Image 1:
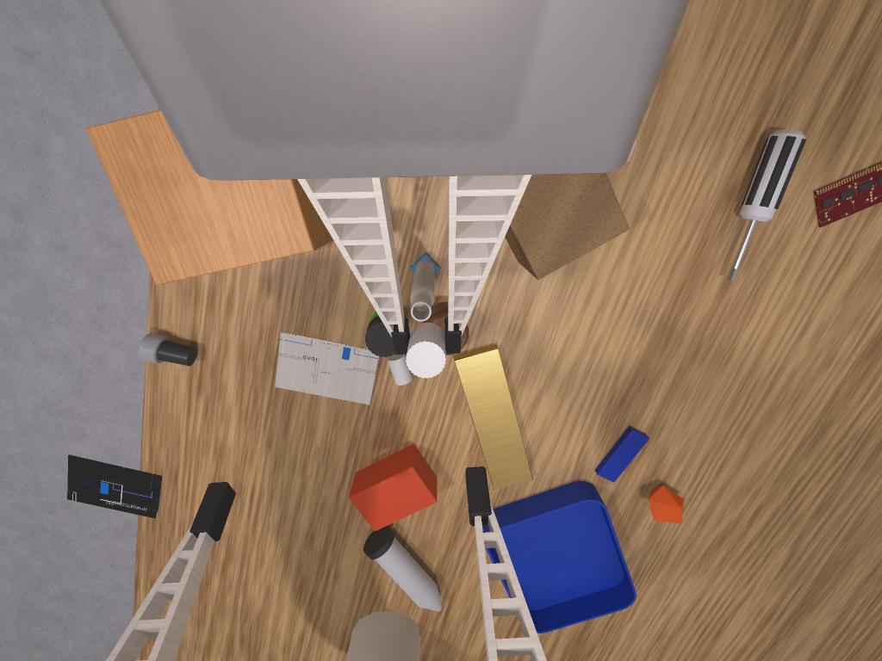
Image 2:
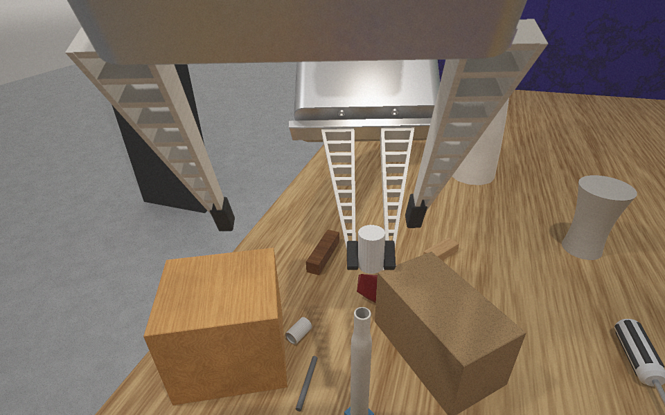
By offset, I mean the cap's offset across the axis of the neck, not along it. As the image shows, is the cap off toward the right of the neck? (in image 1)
Yes
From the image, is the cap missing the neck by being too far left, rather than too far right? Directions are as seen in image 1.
No
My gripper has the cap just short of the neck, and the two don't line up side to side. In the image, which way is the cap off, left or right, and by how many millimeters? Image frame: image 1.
Right, 4.0 mm
